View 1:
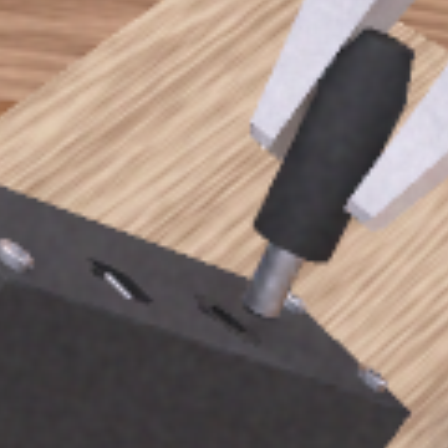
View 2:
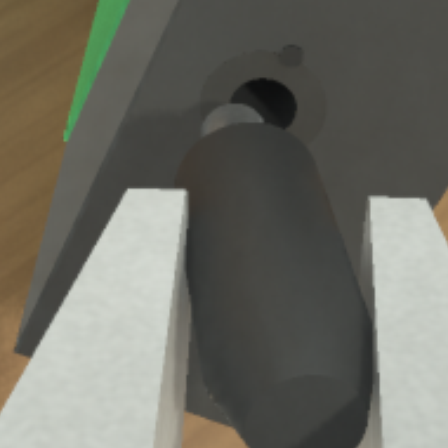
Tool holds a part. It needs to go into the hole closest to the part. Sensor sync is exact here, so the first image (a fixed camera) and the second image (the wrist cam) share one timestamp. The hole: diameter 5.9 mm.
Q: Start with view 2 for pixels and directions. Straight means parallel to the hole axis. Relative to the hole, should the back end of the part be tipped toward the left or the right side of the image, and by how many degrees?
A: Toward the left side, 8 degrees
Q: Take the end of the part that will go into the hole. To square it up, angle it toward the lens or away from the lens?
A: Toward the lens
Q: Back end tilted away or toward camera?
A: toward
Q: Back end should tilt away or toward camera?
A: away
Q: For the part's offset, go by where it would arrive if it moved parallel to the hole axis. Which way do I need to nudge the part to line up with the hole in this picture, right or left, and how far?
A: Right, 2.5 mm
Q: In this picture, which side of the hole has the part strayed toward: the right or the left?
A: It has strayed toward the left.
